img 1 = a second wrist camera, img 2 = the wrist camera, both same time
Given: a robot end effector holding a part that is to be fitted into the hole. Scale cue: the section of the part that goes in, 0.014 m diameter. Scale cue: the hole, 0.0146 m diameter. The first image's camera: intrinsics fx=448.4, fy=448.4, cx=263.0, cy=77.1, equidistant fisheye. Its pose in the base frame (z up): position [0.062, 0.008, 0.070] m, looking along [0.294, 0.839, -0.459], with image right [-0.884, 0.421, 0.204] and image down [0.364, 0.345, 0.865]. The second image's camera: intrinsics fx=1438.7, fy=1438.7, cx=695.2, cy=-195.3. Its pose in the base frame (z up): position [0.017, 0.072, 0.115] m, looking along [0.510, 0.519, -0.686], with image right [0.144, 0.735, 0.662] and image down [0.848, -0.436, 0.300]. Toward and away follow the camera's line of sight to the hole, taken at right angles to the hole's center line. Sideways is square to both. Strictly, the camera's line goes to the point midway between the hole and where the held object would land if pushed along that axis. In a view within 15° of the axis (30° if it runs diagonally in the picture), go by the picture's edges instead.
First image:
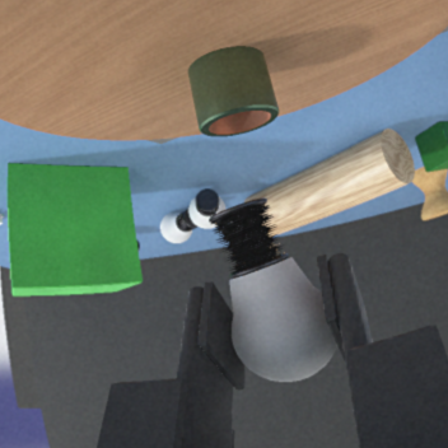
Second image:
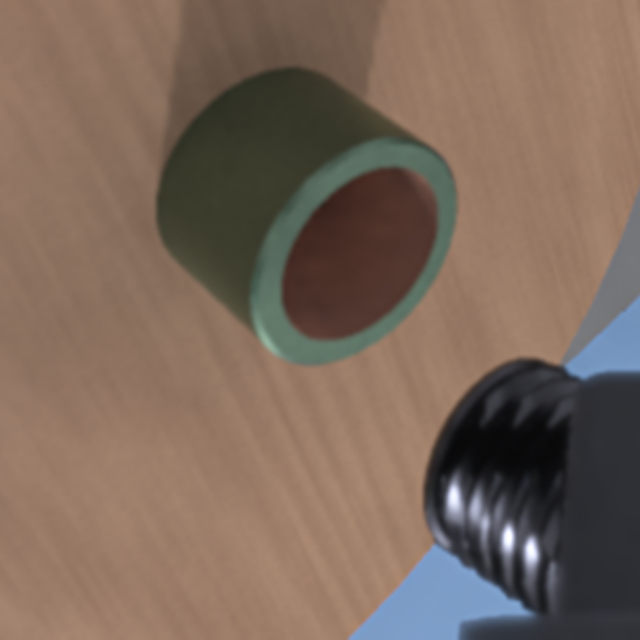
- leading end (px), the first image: (237, 208)
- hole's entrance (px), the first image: (239, 123)
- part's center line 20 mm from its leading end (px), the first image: (270, 294)
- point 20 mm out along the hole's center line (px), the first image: (260, 207)
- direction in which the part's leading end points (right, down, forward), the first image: [-0.36, -0.87, 0.35]
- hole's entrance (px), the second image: (363, 253)
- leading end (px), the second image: (495, 450)
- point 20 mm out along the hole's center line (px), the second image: (528, 385)
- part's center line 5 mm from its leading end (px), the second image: (544, 482)
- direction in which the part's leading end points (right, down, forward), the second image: [-0.75, -0.14, 0.64]
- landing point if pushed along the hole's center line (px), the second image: (339, 316)
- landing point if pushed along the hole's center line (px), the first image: (218, 125)
